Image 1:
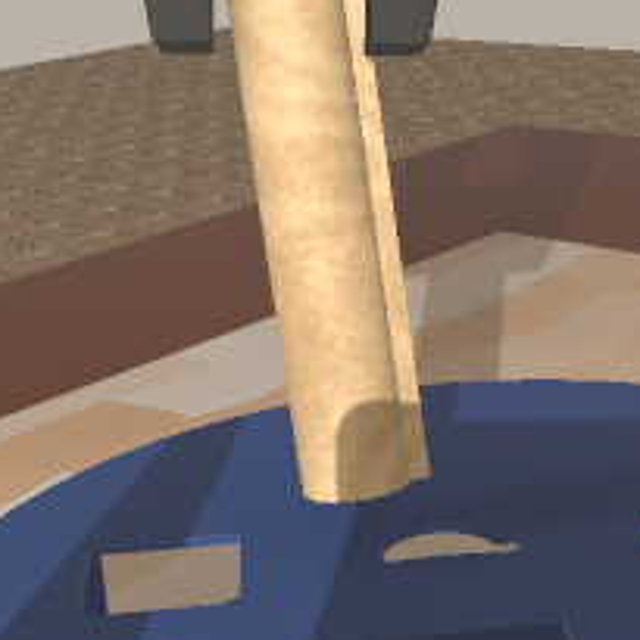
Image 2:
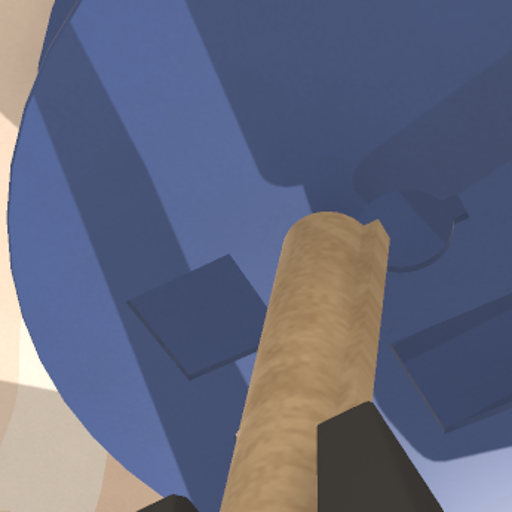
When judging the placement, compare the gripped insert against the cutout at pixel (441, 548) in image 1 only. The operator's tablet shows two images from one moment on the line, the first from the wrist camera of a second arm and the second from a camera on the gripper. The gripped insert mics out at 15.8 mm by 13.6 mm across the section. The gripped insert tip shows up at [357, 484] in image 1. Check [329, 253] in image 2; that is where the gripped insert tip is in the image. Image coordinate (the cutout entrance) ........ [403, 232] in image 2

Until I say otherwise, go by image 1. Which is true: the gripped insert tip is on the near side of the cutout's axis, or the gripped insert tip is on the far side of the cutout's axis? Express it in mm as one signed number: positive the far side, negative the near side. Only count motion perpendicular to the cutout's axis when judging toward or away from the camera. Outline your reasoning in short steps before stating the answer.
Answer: Image 1: tip at [357, 484], cutout at [441, 548]
Image 2: tip at [329, 253], cutout at [403, 232]
Let g be the gap along the axis, d the offset away from image 1's camera, and s the offset to the right in image 1
s ≈ -9.9 mm
In image 1 it looks 8.3 mm out along the axis: 0.9 g + 0.44 d + 0.01 s = 8.3
In image 2 it looks 1.4 mm out along the axis: 0.57 g - 0.79 d - 0.21 s = 1.4
Solving: g = 6.6 mm, d = 5.6 mm
=> 5.6

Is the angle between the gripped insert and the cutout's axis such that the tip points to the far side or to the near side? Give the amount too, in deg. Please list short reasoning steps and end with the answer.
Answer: If it were straight, the gripped insert would be seen about 66° from end-on
It's seen about 73° from end-on
Its rear end leans 73 - 66 = 7° to the far side, so its tip points to the near side
=> 7 degrees to the near side

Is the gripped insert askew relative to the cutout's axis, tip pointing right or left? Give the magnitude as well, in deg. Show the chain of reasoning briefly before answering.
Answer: Tip at [357, 484]
50 mm back along its center line: [298, 83]
If it were straight, that would be at [332, 85]
The difference has a component of 35.3 px left
At about 8.61 px/mm, that's 35.3 / 8.61 = 4.1 mm
Its rear end leans asin(4.1 / 50) = 5° that way, so its tip points right
=> 5 degrees right

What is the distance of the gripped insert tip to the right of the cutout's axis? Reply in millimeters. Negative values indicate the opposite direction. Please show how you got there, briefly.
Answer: Tip at [357, 484], cutout at [441, 548]
Gap along the axis ≈ 6.6 mm
Pushed straight in, it lands at [360, 532]
Its miss has a component of 79.8 px left
Scale that way ≈ 8.05 px/mm
Offset = 79.8 / 8.05 = 9.9 mm
=> -9.9
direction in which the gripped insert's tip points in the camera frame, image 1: [0.13, 0.97, 0.20]
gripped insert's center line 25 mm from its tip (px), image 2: [311, 352]
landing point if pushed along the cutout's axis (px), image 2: [327, 227]
